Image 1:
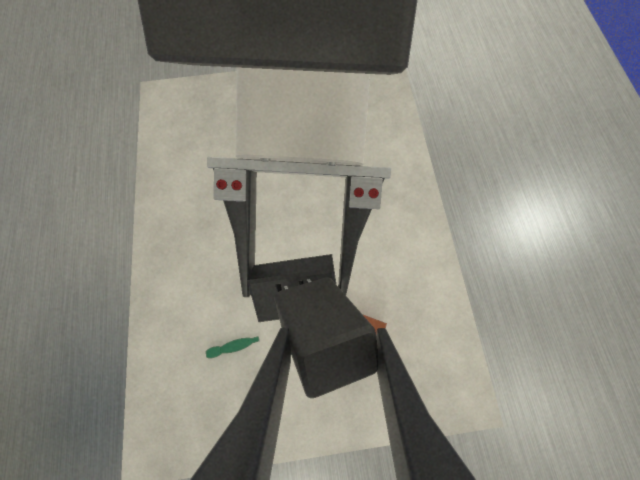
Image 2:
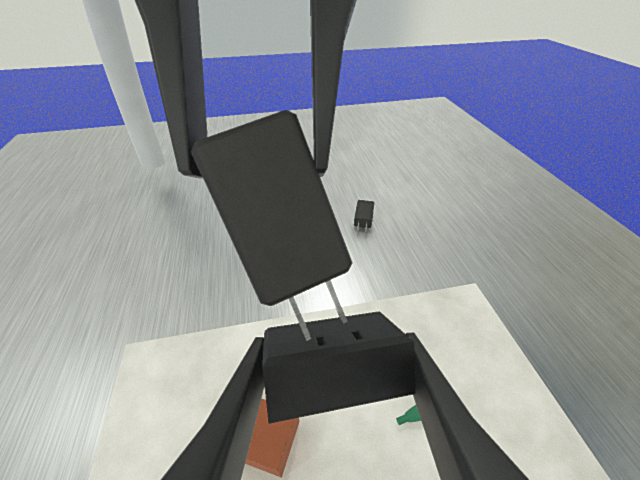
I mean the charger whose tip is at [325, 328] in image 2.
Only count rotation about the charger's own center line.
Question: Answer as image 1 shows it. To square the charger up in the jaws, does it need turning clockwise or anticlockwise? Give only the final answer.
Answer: clockwise
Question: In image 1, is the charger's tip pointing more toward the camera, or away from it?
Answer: away
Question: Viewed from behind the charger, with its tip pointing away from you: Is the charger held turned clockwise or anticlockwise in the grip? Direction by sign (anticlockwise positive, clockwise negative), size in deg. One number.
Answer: 9
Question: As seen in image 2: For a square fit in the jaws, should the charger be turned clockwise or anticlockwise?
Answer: clockwise
